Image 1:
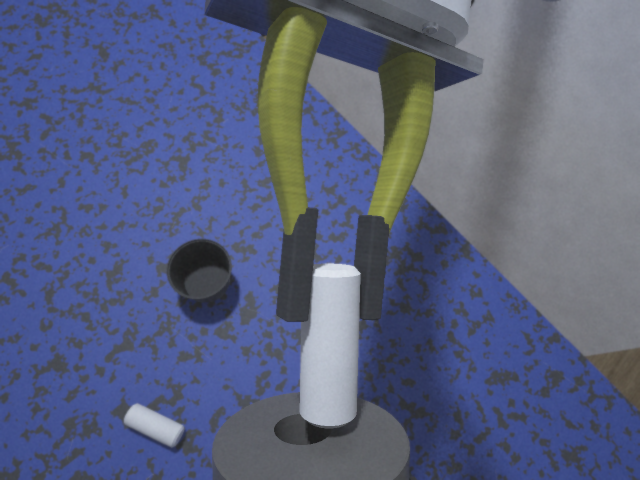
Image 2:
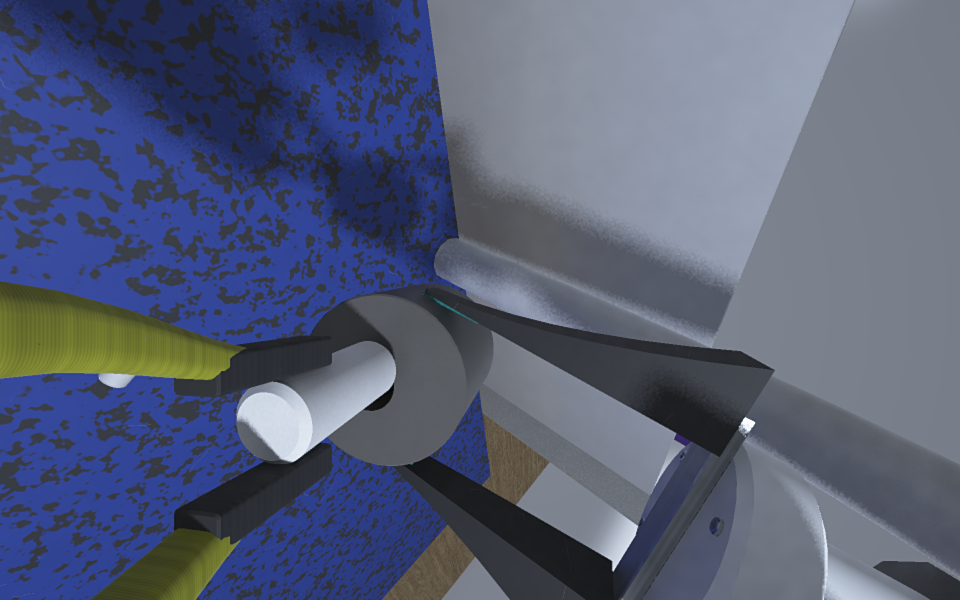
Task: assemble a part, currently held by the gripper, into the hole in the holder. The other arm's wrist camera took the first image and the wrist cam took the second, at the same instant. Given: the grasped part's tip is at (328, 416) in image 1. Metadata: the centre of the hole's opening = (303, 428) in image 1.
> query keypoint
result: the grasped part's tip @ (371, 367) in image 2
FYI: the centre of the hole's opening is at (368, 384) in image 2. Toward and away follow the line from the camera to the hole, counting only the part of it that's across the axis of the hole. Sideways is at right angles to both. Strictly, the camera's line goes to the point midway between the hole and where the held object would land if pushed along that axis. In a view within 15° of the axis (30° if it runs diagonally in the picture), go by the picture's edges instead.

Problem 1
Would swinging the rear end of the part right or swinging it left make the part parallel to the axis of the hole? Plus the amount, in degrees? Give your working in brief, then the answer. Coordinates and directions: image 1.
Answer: Tip at (328, 416)
50 mm back along its center line: (331, 271)
If it were straight, that would be at (328, 271)
The difference has a component of 2.5 px right
At about 2.99 px/mm, that's 2.5 / 2.99 = 0.8 mm
Its rear end leans asin(0.8 / 50) = 1° that way, so its tip points left
Final answer: 1 degree left
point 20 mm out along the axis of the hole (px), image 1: (303, 371)
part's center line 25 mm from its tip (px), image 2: (332, 389)
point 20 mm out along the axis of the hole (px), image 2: (338, 404)
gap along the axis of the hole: 4.2 mm
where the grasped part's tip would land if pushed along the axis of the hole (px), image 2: (377, 364)
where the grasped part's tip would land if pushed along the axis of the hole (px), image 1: (327, 427)

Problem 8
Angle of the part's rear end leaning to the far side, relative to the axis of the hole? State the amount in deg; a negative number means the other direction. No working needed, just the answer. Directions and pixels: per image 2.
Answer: -1

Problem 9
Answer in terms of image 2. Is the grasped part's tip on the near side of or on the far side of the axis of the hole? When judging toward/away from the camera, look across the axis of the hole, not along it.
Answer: near side

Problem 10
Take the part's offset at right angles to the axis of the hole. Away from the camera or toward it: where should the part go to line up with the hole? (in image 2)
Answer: Away from it
